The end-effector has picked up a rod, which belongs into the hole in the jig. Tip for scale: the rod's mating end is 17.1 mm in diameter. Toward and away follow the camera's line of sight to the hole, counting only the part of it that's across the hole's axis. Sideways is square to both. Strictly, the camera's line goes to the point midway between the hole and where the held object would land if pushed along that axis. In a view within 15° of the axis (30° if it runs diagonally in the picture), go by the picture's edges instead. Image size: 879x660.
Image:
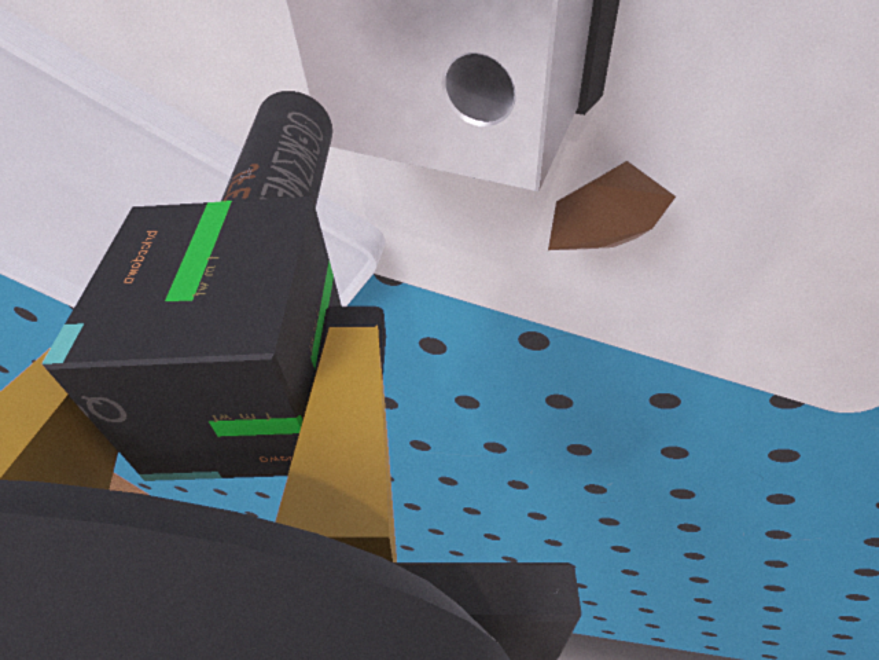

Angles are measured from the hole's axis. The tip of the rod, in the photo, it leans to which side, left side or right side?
left
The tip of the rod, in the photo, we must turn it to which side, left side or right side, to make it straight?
right
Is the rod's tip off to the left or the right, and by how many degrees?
The left, 14°
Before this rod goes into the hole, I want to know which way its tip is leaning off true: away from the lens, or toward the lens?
Away from the lens
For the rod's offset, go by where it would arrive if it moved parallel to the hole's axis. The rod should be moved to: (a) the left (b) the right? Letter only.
b
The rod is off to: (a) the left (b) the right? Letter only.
a
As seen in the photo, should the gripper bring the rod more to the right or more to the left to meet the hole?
It should bring it more to the right.
